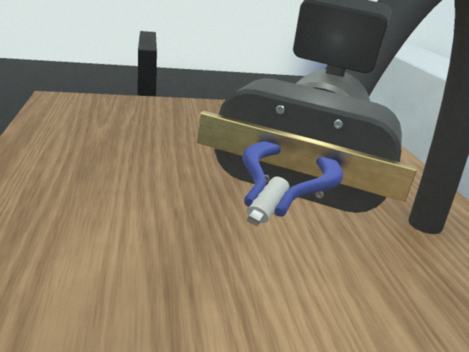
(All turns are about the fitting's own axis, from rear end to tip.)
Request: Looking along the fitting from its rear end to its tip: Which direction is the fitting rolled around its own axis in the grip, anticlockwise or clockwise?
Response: Anticlockwise
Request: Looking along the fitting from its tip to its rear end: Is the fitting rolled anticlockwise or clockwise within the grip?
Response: Clockwise
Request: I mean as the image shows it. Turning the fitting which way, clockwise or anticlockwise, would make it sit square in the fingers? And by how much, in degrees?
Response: 11.7° anticlockwise
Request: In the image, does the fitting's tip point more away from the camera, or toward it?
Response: Toward
